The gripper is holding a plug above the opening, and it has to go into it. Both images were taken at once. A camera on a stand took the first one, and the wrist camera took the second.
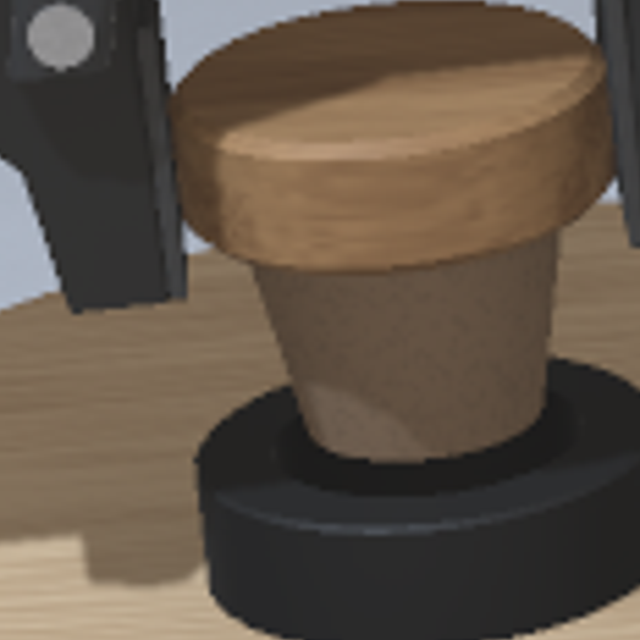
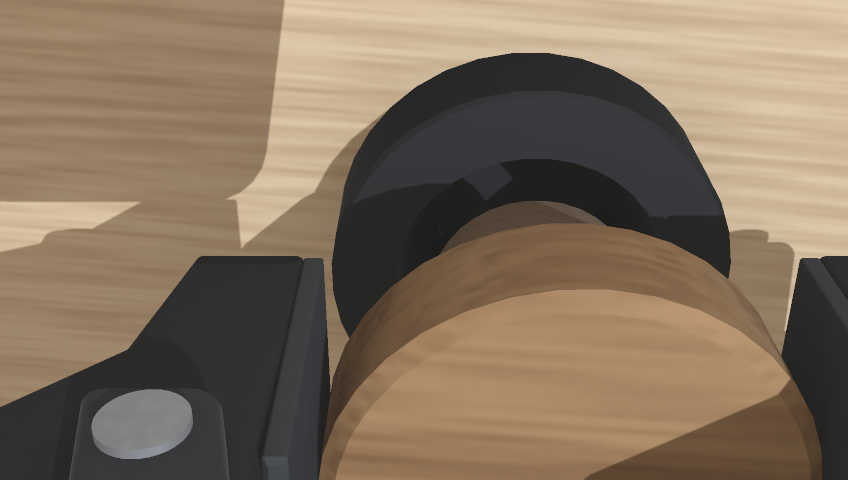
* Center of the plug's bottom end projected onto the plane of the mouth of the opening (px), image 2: (530, 281)
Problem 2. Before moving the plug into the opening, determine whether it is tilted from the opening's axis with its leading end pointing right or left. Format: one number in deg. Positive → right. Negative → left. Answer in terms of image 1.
0.5
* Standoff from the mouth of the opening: 2 mm
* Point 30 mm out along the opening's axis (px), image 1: (386, 49)
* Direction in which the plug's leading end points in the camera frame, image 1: [0.08, 0.91, 0.41]
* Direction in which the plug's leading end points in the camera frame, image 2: [0.00, -0.47, 0.88]
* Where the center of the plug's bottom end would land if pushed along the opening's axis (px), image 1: (427, 435)
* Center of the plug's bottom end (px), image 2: (531, 292)
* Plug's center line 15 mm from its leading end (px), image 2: (550, 399)
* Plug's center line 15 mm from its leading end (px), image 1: (403, 222)
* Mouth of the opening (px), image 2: (530, 280)
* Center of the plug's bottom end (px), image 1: (425, 414)
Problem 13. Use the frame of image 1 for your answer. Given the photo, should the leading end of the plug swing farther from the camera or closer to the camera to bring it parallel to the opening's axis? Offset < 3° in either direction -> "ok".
ok
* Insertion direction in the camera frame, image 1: [0.07, 0.91, 0.41]
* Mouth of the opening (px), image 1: (427, 436)
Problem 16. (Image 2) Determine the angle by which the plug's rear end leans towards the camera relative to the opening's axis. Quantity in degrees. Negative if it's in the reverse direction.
0.3
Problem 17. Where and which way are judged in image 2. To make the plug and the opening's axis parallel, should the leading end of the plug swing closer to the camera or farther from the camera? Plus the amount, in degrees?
0.3° closer
